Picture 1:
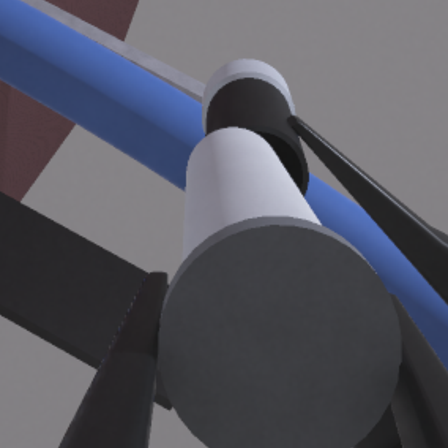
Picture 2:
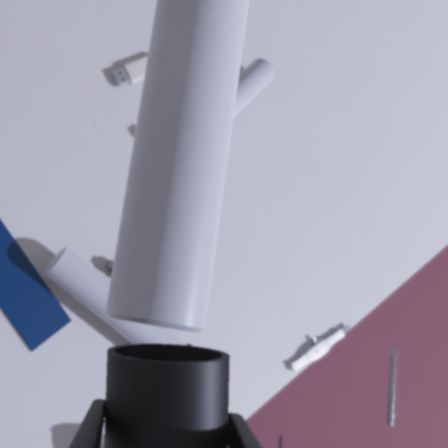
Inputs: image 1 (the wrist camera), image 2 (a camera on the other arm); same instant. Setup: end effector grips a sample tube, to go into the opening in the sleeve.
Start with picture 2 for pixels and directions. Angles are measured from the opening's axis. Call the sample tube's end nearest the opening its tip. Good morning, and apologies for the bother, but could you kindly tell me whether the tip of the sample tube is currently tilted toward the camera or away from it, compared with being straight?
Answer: Toward
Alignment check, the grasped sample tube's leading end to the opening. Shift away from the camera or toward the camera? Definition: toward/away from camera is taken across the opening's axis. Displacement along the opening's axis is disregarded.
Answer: Toward
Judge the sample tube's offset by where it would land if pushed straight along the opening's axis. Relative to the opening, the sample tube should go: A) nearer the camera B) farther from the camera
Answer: A
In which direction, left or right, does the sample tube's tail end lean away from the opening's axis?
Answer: Right
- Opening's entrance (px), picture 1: (256, 176)
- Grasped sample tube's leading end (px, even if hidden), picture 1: (232, 173)
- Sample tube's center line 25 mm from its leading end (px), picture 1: (237, 192)
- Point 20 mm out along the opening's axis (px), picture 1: (259, 205)
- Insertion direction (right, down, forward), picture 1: [0.03, -0.15, 0.99]
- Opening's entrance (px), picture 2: (167, 352)
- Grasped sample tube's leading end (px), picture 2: (153, 325)
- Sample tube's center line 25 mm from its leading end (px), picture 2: (169, 221)
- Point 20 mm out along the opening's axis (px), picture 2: (170, 261)
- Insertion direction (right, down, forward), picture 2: [-0.03, 1.00, -0.05]
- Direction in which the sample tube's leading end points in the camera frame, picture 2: [-0.16, 0.97, -0.16]
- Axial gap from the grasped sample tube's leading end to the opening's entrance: 5.1 mm
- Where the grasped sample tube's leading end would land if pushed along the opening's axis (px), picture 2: (153, 347)
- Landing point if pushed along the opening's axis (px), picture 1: (232, 167)
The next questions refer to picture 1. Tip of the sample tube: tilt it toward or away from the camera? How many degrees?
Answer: Toward, 9°
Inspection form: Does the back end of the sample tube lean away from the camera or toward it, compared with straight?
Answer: The back end leans 9° toward the camera.
